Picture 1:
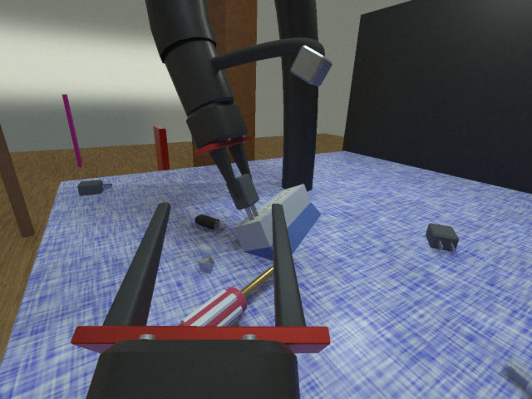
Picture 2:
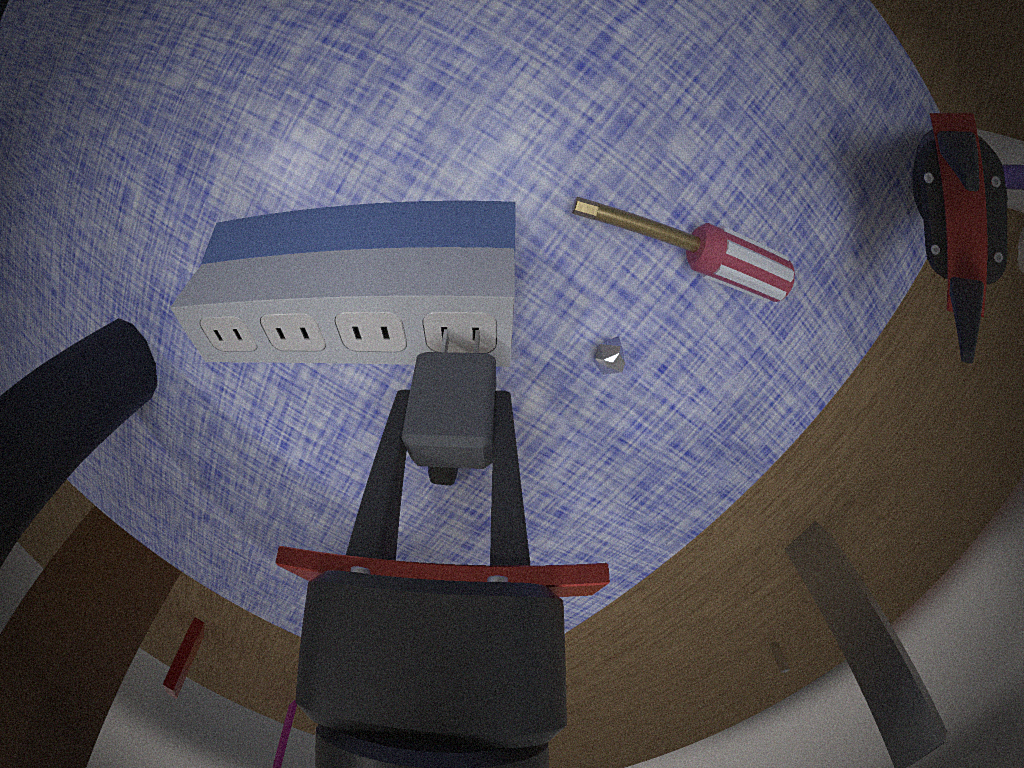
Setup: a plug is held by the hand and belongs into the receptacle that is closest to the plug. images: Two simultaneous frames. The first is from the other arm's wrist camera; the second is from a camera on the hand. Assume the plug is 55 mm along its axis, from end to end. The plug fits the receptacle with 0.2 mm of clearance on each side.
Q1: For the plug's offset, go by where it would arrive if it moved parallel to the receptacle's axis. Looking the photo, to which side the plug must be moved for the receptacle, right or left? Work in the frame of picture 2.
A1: Left

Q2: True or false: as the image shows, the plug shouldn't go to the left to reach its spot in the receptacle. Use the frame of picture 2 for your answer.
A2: False

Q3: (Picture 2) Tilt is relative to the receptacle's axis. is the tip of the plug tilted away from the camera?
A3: no
